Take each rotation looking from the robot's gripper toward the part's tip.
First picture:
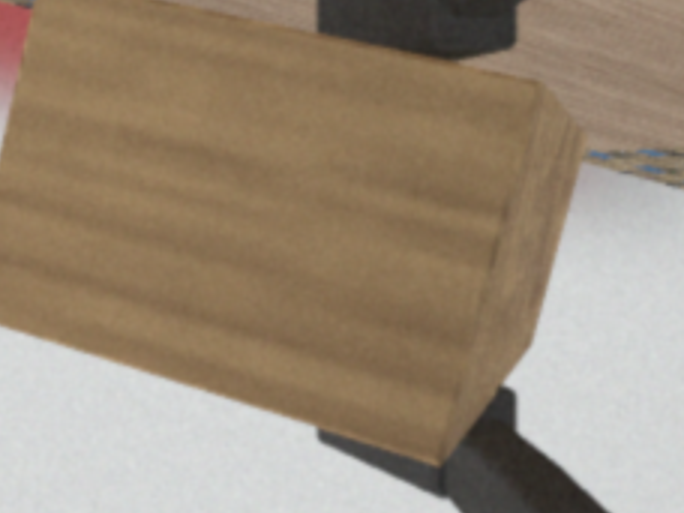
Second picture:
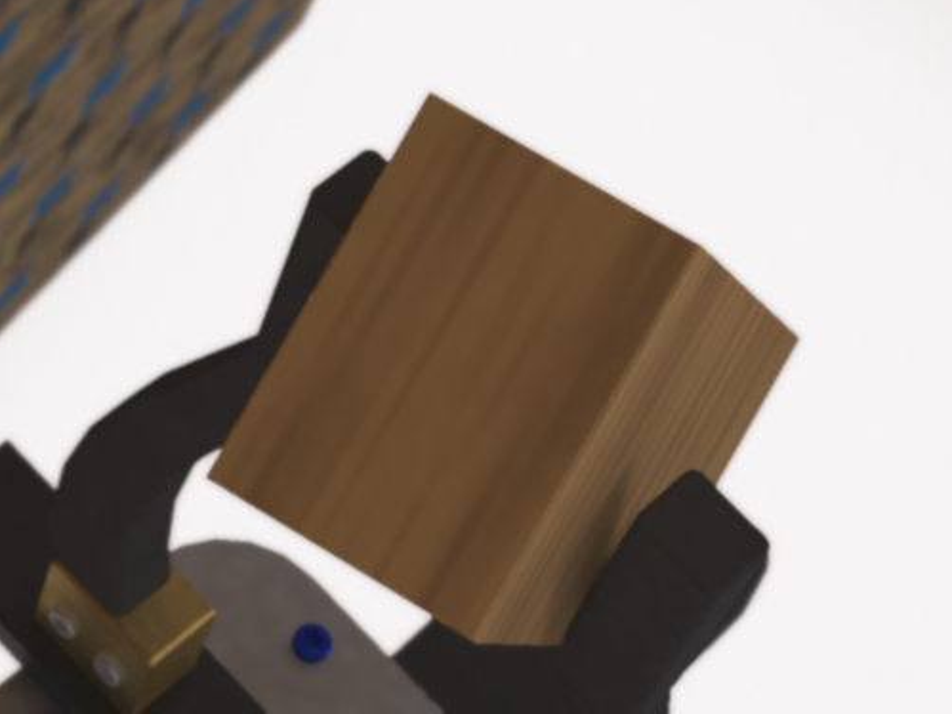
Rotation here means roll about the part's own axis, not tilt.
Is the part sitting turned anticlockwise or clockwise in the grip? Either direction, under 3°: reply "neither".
Clockwise
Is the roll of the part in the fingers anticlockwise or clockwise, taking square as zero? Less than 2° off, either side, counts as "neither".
Clockwise
